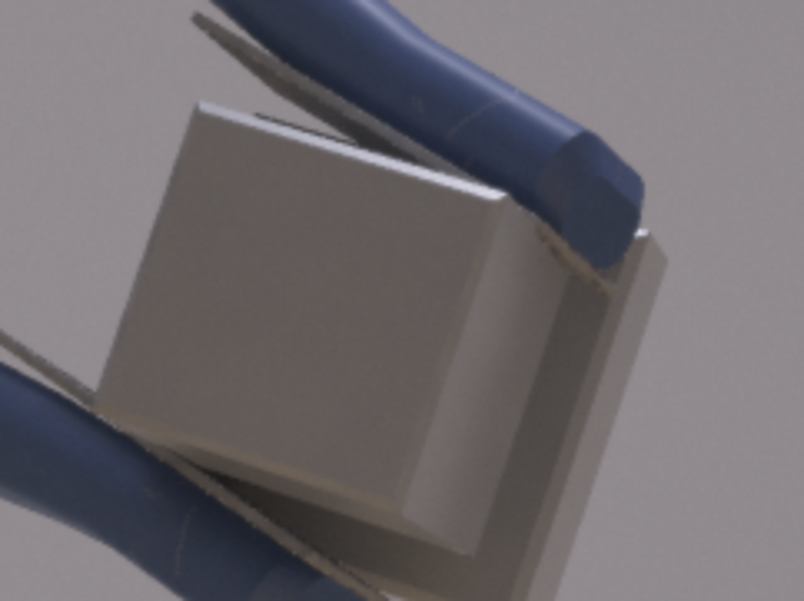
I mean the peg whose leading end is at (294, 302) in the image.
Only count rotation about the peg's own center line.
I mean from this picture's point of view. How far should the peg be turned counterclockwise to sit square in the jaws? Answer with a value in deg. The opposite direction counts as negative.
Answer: -16
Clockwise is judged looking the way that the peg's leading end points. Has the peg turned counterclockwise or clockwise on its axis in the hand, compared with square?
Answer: Clockwise
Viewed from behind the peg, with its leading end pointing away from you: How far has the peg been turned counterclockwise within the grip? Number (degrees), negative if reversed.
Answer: -16
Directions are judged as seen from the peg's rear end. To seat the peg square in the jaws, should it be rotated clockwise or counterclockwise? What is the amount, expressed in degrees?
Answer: 16° counterclockwise
